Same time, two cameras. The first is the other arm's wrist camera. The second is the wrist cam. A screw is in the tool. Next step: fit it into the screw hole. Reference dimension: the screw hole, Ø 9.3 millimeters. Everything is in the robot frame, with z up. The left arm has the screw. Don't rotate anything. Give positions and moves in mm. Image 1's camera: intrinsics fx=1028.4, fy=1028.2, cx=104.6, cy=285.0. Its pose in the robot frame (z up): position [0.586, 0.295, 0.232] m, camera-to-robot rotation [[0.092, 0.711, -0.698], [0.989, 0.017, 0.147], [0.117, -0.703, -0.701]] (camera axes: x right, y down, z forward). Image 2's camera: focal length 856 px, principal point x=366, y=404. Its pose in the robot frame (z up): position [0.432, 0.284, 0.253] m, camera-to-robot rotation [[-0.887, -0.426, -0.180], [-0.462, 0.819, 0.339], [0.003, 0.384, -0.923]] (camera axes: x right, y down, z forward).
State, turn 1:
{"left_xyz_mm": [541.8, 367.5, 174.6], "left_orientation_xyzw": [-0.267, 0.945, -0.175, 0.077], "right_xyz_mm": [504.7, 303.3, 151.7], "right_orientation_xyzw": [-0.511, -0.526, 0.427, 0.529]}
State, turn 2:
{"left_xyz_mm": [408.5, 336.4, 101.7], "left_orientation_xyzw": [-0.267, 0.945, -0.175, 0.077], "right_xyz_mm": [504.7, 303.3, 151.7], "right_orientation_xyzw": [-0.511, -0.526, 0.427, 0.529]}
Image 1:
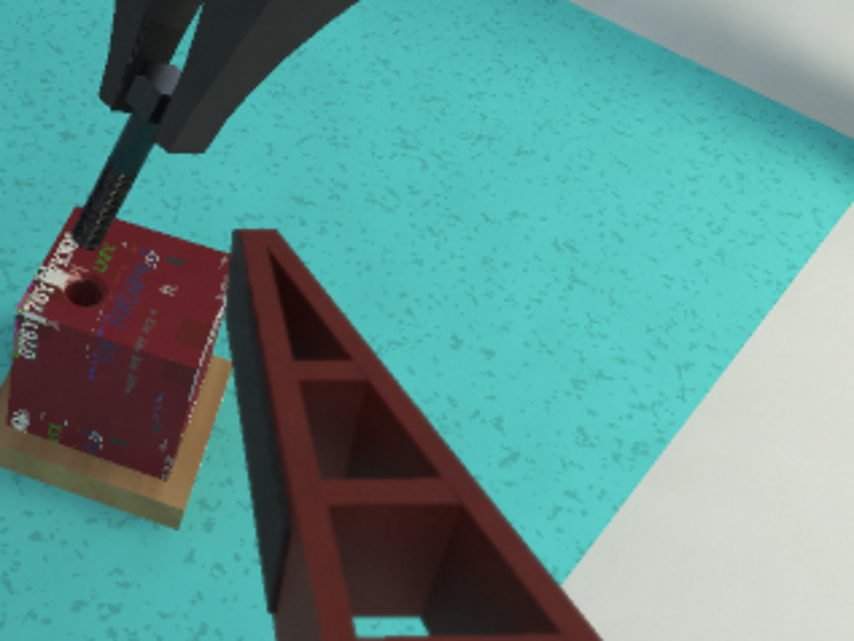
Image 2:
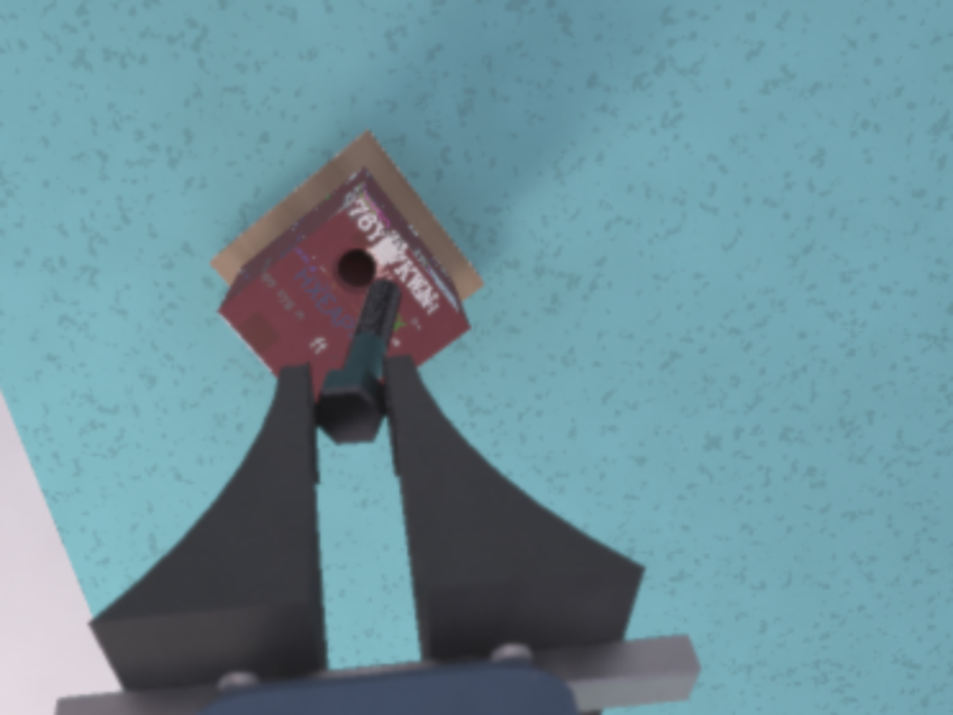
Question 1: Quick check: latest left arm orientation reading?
[-0.267, 0.945, -0.175, 0.077]
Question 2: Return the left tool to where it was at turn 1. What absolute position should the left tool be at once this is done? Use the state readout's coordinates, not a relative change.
[541.8, 367.5, 174.6]
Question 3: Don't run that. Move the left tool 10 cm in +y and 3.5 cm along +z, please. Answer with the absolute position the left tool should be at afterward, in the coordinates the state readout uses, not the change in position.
[408.5, 436.4, 136.7]
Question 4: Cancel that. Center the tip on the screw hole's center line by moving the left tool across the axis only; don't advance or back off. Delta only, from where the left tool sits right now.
[6.9, 0.2, 0.0]
